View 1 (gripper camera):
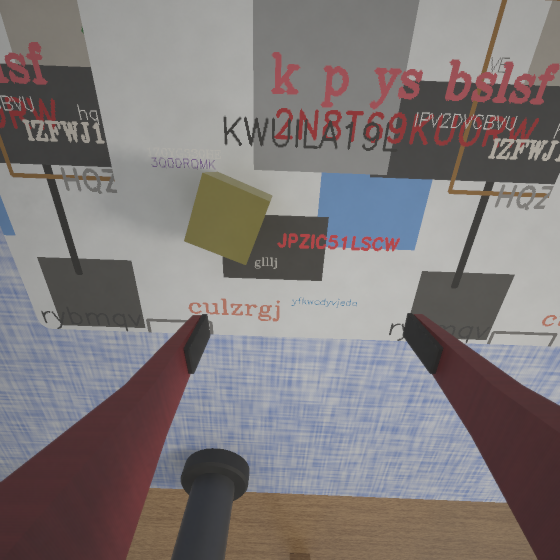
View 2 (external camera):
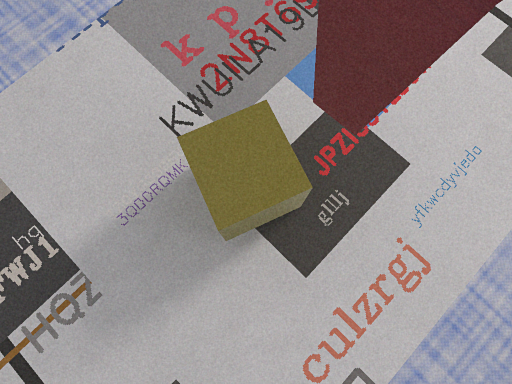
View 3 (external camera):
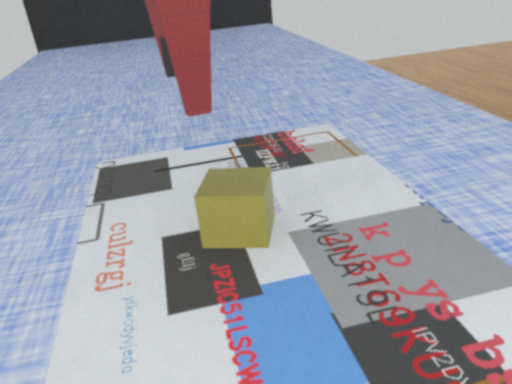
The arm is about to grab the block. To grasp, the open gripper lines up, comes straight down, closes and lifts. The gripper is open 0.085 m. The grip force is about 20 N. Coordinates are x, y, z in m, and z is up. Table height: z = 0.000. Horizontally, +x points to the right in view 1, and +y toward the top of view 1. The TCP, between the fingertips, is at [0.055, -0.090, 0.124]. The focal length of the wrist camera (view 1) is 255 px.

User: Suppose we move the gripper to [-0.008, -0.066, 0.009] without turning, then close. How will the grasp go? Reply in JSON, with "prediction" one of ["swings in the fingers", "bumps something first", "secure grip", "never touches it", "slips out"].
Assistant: {"prediction": "secure grip"}

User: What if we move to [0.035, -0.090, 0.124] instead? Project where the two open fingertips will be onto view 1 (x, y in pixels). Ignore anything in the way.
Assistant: [163, 324] and [357, 323]

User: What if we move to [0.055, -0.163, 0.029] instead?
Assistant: [246, 334] and [341, 334]
